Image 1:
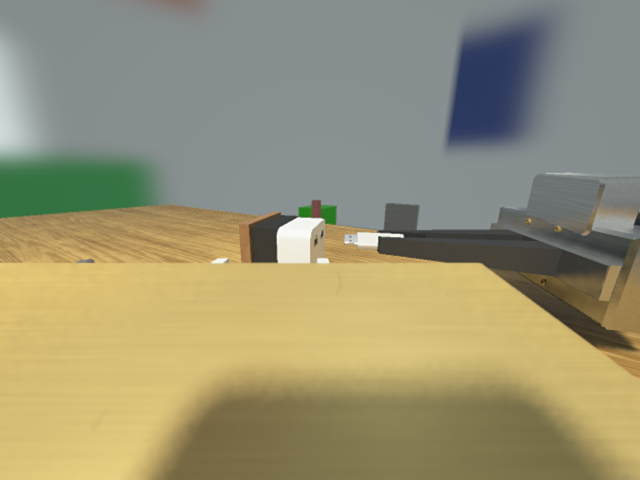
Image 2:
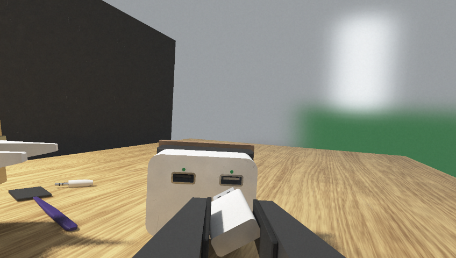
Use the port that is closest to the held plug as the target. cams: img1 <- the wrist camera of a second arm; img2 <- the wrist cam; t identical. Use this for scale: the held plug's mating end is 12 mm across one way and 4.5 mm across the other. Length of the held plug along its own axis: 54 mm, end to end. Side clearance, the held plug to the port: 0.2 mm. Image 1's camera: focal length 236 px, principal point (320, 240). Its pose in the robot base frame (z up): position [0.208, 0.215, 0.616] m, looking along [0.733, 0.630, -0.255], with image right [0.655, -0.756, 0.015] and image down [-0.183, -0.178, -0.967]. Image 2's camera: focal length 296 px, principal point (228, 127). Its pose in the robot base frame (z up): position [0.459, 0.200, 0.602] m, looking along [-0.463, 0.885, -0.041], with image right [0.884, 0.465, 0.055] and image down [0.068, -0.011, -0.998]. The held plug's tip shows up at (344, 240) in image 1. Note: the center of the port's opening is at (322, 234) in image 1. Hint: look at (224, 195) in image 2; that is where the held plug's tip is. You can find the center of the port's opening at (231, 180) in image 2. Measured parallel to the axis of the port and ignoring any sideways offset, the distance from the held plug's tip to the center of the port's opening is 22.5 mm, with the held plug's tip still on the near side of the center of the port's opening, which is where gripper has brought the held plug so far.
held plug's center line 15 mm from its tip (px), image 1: (360, 240)
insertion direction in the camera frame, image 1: [-0.98, -0.06, 0.18]
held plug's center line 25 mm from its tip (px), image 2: (229, 210)
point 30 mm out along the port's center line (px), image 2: (234, 193)
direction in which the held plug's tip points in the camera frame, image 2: [-0.09, -0.05, 1.00]
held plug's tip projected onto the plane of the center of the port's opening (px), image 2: (223, 185)
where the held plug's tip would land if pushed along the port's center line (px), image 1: (321, 238)
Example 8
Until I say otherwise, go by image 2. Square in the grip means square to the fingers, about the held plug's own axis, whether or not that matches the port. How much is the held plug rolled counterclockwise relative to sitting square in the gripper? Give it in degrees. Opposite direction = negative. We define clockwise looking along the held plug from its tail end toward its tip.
29
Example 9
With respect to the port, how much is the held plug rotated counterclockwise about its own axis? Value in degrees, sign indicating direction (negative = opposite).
29
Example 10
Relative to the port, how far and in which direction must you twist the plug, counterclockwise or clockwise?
Twist it 29° clockwise.
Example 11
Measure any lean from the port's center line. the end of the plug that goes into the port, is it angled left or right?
left
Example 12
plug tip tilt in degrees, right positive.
-3
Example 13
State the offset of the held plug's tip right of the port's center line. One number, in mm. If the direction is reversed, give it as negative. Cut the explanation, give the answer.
-4.5
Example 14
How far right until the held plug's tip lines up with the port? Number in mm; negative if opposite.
4.5
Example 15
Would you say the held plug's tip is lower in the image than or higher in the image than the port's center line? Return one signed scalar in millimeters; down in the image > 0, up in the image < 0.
3.1
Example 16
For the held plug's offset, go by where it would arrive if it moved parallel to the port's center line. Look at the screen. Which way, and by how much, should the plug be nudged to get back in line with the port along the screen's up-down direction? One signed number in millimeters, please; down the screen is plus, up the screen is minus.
-3.1 mm
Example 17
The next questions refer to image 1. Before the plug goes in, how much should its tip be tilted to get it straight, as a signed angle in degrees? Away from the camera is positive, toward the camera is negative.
+3°
